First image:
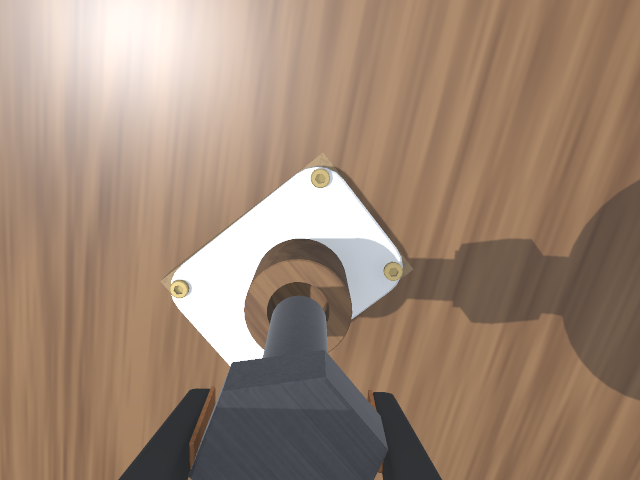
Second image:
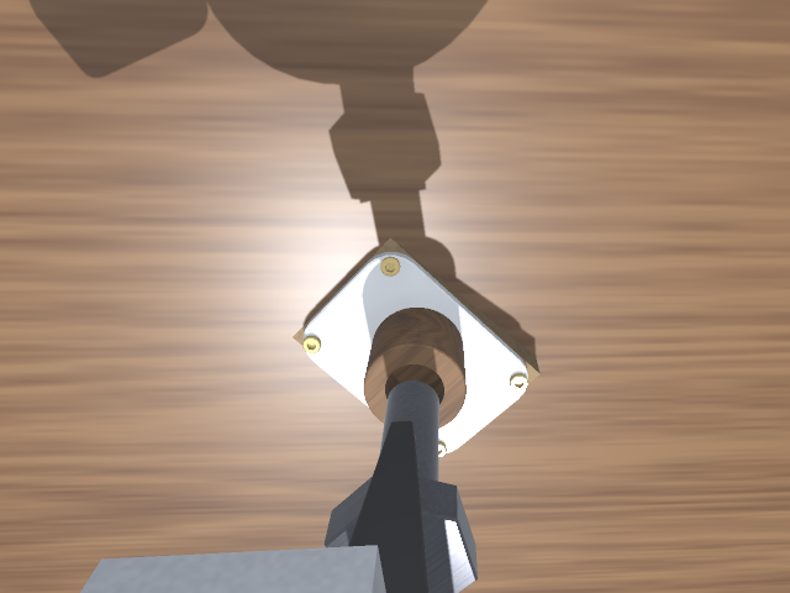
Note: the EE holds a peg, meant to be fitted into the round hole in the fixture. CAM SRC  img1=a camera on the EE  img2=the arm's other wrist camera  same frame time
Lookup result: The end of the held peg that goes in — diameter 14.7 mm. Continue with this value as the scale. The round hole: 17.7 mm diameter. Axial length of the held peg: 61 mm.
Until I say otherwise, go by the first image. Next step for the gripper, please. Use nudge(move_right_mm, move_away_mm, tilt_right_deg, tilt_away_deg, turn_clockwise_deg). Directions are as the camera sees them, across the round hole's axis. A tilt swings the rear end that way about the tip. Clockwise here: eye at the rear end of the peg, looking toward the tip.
nudge(-0.4, 0.1, 0, 0, 0)
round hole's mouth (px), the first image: (298,312)
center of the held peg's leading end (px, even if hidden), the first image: (298,319)
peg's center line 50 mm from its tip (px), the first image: (290,426)
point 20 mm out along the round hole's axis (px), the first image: (295,341)
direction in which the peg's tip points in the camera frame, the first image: [-0.01, -0.22, 0.98]
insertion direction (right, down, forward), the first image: [-0.01, -0.22, 0.97]
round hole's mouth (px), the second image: (414,390)
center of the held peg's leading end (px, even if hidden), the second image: (413,400)
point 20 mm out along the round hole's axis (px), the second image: (411,429)
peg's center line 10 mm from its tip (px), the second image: (412,420)
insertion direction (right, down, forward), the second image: [0.07, -0.38, 0.92]
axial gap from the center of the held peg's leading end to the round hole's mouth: 6.1 mm
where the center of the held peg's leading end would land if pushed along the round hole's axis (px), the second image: (414,389)
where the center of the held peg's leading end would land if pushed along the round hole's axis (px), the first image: (299,311)
